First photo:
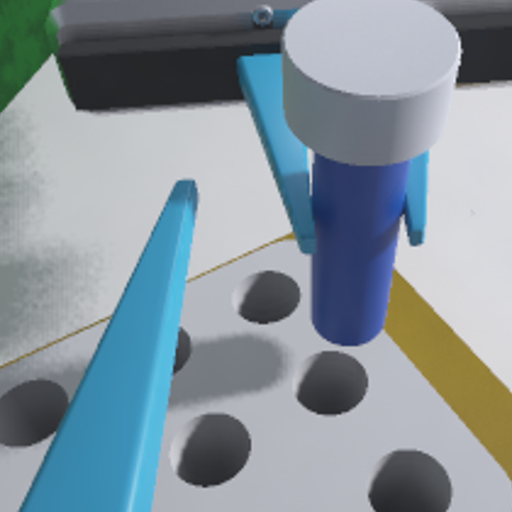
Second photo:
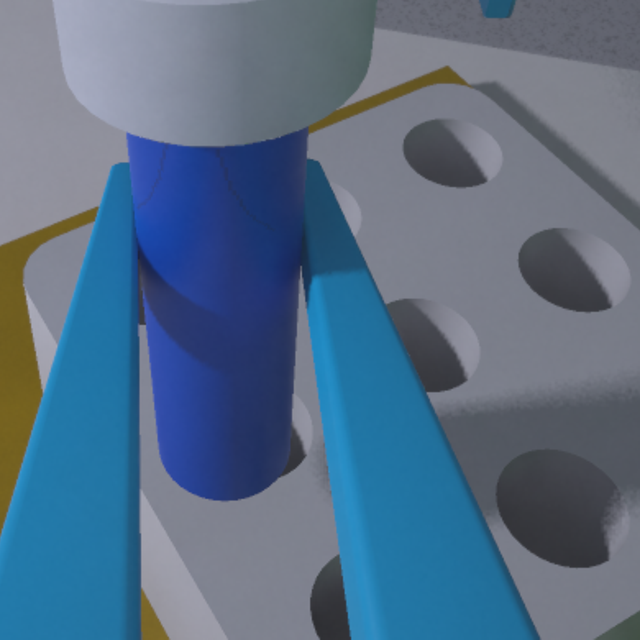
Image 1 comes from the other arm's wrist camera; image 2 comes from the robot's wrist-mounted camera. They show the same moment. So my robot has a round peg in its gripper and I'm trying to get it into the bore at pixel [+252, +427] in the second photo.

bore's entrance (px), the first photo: (330, 382)
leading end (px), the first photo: (348, 314)
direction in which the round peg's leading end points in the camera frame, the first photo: [-0.03, 0.63, 0.77]
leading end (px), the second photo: (223, 443)
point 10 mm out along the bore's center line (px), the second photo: (256, 393)
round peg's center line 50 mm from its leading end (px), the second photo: (217, 173)
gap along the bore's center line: 0.013 m
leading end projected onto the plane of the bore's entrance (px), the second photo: (220, 487)
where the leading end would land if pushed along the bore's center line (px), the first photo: (348, 346)

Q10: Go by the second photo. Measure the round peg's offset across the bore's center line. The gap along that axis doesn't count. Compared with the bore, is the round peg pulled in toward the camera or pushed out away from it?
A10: Pulled in

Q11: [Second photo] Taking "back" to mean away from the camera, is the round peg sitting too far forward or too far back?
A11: too far forward

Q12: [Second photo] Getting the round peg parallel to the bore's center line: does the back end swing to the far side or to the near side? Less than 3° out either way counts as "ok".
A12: near side

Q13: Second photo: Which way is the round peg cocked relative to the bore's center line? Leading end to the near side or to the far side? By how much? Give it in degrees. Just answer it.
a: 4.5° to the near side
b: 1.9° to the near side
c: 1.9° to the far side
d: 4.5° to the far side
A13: a

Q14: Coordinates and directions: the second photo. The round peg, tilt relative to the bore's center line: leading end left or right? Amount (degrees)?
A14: right, 3.6°

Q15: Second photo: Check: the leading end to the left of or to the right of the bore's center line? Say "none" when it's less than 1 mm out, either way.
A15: left

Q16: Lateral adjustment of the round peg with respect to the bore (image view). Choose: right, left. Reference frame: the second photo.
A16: Right

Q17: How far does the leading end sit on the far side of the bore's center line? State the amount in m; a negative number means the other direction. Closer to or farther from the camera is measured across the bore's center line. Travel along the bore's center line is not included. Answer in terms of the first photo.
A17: 0.010

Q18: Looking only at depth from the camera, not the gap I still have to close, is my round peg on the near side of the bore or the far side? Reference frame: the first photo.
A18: It's on the far side.
